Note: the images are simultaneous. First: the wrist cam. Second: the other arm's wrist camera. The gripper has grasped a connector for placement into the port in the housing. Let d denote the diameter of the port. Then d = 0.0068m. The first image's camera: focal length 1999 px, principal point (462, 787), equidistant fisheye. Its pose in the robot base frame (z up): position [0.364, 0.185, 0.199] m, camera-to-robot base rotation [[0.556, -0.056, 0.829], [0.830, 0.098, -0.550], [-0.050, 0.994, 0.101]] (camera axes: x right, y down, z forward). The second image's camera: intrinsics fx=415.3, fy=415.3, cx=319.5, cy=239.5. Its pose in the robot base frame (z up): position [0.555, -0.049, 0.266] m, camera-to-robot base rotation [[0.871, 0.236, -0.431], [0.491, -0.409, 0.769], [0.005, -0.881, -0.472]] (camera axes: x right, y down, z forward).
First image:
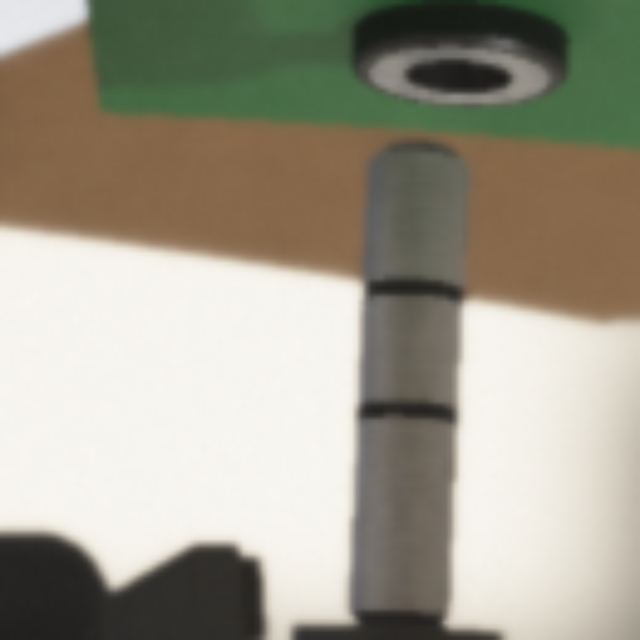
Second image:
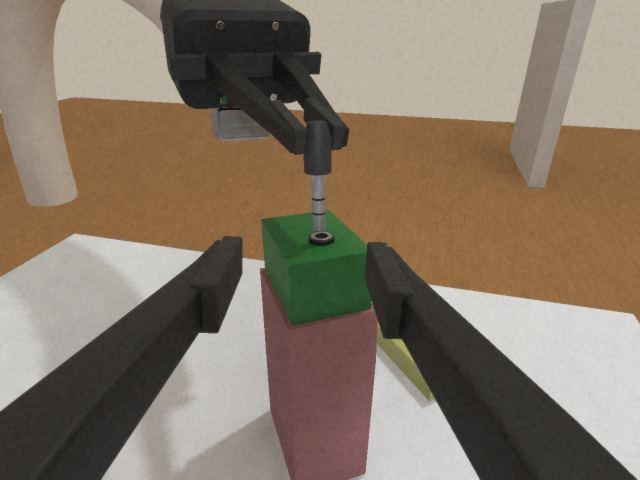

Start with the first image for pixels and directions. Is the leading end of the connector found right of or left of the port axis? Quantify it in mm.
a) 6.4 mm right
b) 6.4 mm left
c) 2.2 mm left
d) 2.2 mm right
c
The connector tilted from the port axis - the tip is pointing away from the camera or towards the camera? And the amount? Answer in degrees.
0.0°
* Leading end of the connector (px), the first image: (419, 150)
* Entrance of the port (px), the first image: (459, 76)
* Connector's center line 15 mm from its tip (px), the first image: (408, 385)
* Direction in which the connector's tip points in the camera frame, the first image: [0.04, -1.00, -0.03]
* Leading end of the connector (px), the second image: (319, 230)
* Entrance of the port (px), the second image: (321, 235)
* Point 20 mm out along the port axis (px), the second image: (320, 198)
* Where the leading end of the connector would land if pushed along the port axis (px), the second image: (319, 238)
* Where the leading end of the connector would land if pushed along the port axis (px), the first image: (422, 84)
